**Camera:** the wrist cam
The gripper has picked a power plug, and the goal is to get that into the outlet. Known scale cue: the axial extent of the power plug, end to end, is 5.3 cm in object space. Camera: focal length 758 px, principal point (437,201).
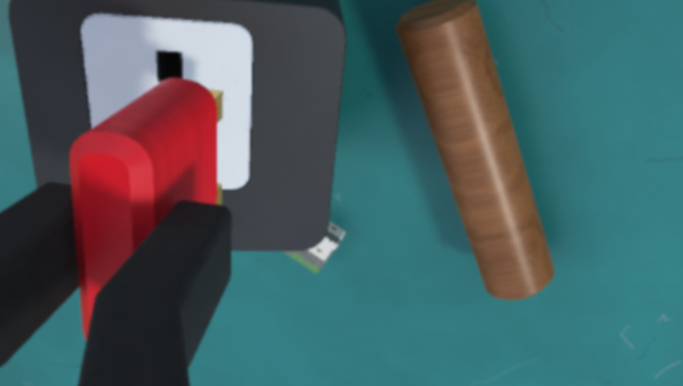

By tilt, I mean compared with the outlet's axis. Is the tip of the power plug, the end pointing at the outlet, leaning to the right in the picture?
Yes

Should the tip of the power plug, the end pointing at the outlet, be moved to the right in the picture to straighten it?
No

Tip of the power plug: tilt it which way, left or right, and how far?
16.3° to the left

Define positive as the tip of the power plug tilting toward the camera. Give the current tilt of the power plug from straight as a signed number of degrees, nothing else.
-8.4

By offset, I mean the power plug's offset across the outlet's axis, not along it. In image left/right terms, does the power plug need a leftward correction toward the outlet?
Yes
